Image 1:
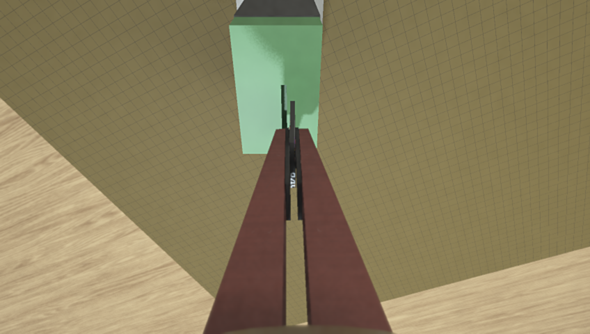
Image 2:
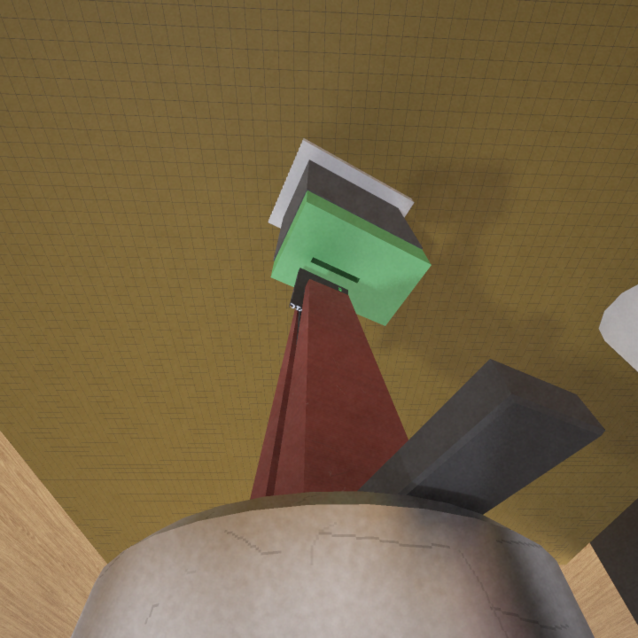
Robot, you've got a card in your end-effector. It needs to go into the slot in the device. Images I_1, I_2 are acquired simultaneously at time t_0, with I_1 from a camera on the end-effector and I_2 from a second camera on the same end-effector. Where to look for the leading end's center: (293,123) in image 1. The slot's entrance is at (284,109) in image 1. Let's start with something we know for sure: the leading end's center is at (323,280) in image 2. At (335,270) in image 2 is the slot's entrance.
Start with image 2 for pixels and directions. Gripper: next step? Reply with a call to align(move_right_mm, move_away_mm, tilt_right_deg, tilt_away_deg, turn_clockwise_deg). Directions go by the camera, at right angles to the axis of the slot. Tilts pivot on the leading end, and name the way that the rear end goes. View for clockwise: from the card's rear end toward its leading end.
align(5.9, -1.4, 3, 3, 1)
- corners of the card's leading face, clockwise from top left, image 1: (290,100), (294,100), (295,143), (291,143)
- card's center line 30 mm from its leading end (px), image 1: (292,163)
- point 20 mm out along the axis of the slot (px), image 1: (283,129)
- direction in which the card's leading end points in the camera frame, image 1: [0.00, -0.65, 0.76]
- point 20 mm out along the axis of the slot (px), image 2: (337,292)
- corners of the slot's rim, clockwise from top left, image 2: (313,257), (360,278), (357,283), (310,261)
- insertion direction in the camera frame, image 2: [-0.02, -0.58, 0.81]
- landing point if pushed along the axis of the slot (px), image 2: (323,274)
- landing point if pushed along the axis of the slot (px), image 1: (292,117)
